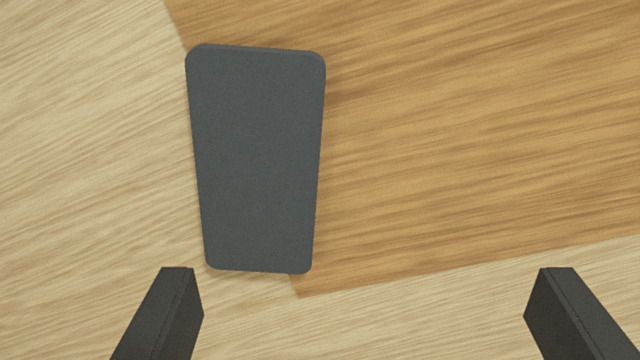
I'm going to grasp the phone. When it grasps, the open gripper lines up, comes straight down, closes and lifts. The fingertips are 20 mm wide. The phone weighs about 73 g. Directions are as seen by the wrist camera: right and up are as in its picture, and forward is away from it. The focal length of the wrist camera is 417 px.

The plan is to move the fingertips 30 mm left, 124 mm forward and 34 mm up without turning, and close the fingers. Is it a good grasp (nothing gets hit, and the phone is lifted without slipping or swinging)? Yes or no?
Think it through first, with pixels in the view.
Open fingertips: [209, 177] and [371, 176]
Their height above the table: 6 mm
Way in: a finger hits the phone at [202, 165].
Answer: No

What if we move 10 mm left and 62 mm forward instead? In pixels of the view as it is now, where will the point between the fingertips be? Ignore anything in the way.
[326, 254]

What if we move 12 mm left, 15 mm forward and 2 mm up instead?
[321, 275]

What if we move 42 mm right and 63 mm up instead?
[508, 72]

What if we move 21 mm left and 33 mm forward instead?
[297, 268]

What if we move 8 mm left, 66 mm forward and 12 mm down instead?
[329, 278]

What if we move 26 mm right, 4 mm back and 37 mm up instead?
[457, 162]
